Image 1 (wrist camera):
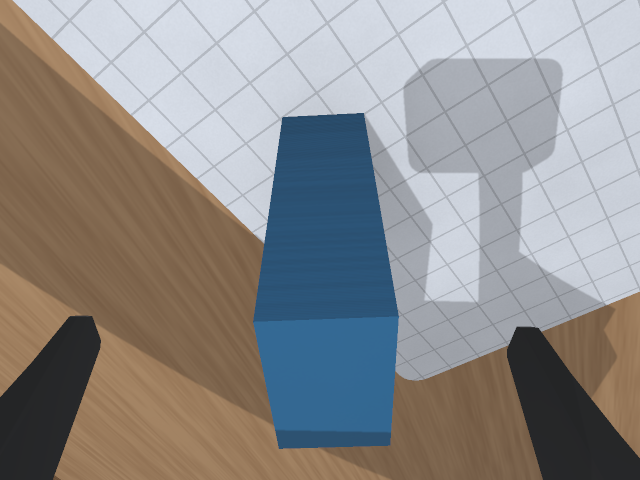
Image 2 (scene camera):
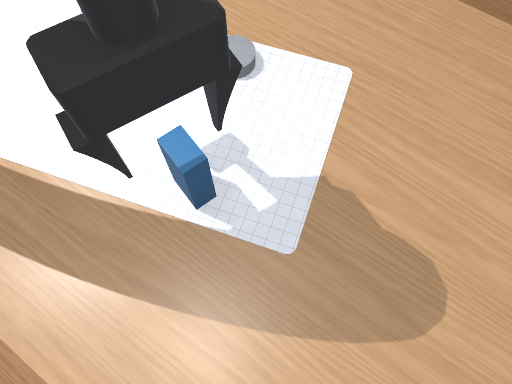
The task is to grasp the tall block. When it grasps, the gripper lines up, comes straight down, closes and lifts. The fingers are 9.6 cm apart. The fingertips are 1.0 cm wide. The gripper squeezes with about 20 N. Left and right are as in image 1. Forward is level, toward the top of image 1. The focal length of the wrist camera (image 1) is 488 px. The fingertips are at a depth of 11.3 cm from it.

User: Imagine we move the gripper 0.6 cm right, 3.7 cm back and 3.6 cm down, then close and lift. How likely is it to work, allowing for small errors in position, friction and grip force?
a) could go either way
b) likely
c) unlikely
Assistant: b

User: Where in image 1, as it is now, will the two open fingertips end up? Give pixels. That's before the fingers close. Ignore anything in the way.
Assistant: (185, 321) and (470, 328)

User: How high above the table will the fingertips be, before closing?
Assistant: 5.0 cm

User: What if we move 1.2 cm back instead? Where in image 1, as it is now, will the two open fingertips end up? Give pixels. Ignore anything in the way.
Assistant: (110, 360) and (500, 369)

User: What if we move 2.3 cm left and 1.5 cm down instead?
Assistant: (26, 283) and (403, 293)

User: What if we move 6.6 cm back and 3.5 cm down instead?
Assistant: (181, 378) and (439, 383)

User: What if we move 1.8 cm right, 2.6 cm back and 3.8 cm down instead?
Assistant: (218, 294) and (512, 302)

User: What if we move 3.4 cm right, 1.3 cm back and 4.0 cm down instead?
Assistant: (265, 256) and (571, 264)

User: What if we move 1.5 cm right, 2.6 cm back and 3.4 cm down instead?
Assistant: (207, 302) and (506, 310)

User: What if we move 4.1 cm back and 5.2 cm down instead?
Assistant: (179, 296) and (441, 302)
